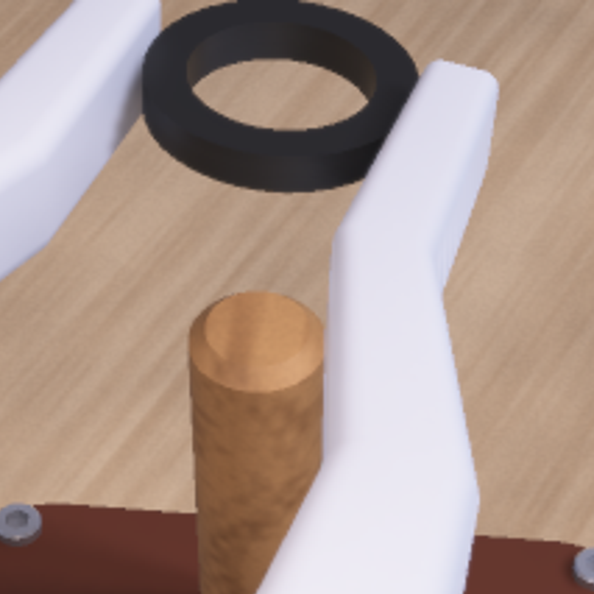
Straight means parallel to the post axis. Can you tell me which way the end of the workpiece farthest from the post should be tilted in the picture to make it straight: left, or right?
Left
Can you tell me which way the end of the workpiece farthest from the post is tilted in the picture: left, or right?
Right
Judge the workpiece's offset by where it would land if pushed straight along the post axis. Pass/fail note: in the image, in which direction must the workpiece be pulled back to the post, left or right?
Left
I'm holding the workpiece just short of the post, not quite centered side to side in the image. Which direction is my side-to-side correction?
Leftward.
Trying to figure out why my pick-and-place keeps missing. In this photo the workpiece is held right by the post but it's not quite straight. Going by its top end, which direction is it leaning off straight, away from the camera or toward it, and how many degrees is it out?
Away from the camera, 6°
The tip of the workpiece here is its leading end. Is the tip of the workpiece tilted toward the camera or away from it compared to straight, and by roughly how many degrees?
Toward the camera, 6°
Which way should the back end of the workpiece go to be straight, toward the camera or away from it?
Toward the camera, by 6°.
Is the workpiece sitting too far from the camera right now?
No
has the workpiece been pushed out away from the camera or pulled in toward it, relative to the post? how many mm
pulled in toward the camera, 3 mm
